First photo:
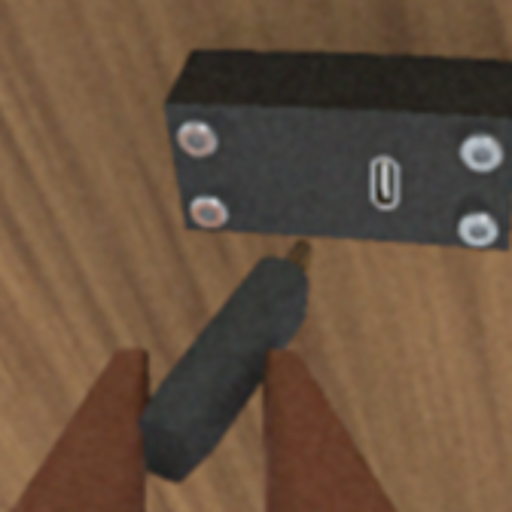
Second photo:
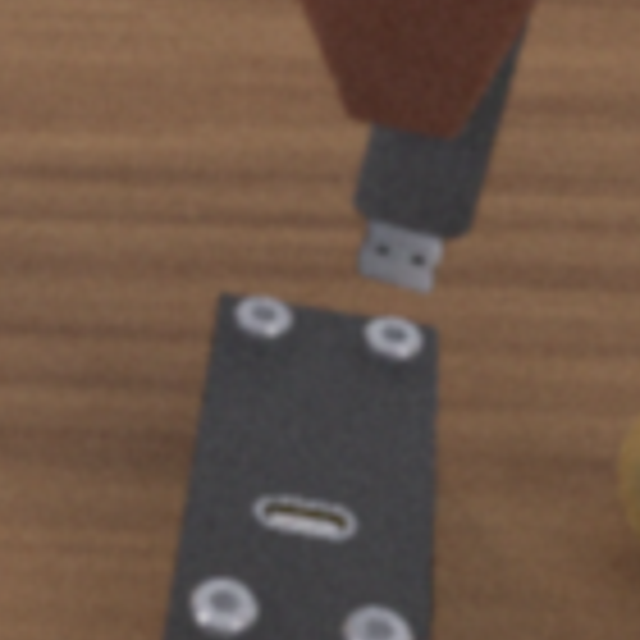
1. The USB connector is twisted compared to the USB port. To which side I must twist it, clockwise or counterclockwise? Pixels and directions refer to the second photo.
Counterclockwise

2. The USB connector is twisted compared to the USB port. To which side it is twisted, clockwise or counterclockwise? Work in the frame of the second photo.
Clockwise

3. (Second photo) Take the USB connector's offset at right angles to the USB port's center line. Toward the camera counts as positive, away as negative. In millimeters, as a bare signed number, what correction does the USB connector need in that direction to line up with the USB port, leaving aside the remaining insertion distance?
9

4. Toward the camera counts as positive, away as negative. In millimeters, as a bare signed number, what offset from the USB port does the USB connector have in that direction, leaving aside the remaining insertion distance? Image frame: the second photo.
-9

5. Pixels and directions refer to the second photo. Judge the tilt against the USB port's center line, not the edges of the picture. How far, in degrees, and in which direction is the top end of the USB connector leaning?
3° to the right

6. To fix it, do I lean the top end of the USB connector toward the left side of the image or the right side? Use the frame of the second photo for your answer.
Left side

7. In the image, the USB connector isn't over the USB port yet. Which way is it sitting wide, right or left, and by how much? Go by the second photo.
Right, 4 mm

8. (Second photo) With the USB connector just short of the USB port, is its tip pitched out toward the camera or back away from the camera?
Out toward the camera
